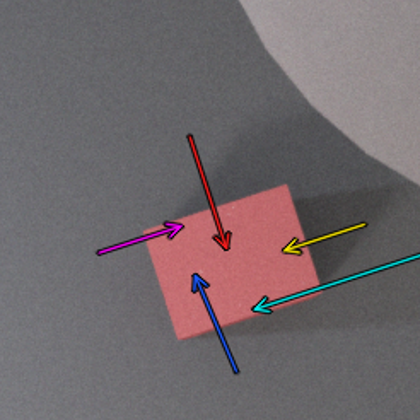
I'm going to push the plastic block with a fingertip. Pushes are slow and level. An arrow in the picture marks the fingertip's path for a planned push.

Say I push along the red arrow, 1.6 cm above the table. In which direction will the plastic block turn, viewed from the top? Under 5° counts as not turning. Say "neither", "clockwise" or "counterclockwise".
neither
